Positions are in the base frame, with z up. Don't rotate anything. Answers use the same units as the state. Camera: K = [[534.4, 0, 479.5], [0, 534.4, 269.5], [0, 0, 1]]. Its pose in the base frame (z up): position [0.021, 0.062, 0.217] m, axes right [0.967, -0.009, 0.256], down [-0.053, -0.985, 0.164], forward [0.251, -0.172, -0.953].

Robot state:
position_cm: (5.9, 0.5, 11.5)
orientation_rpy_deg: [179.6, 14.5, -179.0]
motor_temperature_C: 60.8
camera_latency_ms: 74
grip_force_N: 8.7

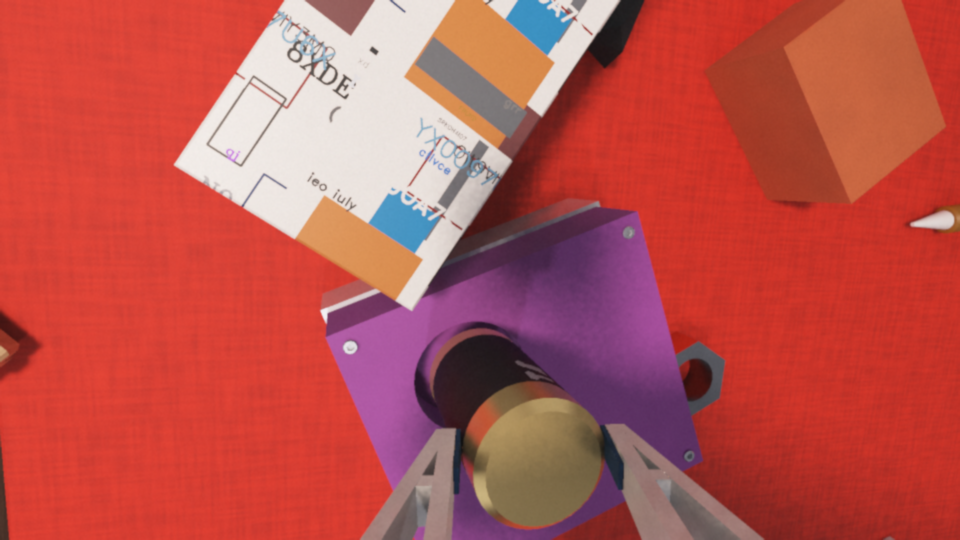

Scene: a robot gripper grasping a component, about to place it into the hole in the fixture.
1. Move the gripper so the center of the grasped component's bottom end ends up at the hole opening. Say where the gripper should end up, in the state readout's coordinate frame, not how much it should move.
(6.0, -0.1, 10.5)
